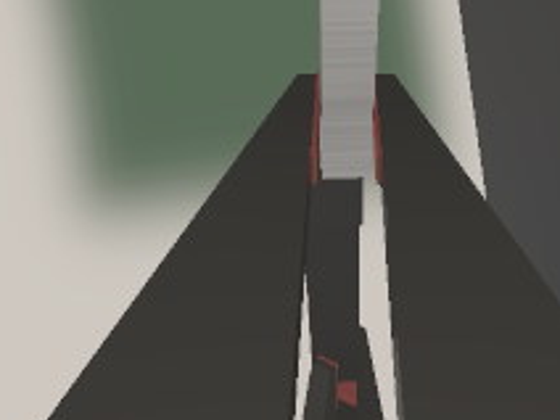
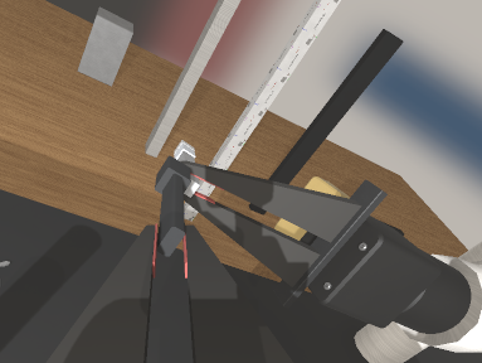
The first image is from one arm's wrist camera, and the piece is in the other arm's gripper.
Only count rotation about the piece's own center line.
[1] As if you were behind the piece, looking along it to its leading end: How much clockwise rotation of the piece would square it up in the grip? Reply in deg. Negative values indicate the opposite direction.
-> -31.7

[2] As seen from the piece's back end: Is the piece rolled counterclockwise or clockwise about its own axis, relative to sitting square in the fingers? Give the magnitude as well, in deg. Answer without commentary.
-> Clockwise, 31.7°

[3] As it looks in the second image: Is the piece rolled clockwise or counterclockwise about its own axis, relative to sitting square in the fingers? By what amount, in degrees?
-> Clockwise, 31.7°
